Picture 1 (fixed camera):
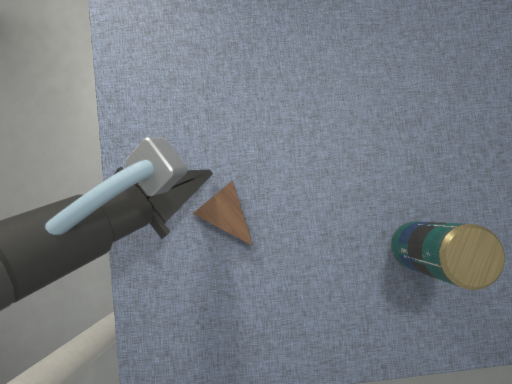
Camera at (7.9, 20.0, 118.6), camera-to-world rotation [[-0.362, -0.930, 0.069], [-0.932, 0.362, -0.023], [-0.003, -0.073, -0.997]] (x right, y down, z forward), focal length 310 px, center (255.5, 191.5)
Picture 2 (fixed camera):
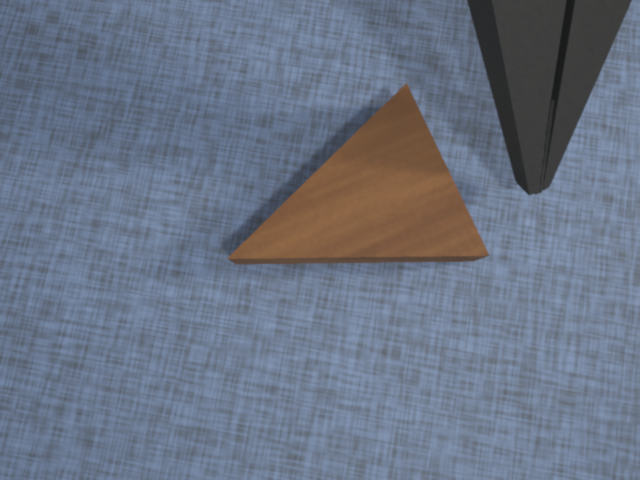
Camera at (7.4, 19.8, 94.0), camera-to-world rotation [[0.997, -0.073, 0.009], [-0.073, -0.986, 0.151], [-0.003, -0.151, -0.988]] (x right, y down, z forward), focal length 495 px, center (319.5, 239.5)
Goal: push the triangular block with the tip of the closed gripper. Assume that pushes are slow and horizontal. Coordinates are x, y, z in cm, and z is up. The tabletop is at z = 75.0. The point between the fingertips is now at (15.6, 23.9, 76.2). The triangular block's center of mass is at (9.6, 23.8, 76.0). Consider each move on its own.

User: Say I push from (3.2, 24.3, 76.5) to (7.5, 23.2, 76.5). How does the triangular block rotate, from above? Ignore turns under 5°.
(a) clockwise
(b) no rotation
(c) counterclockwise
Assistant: c

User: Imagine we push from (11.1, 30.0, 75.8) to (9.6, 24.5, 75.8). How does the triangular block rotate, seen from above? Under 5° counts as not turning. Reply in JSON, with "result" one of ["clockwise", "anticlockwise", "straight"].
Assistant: {"result": "clockwise"}

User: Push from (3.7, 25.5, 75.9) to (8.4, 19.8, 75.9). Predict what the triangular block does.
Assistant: It slides, and turns counterclockwise by about 50° (seen from above).
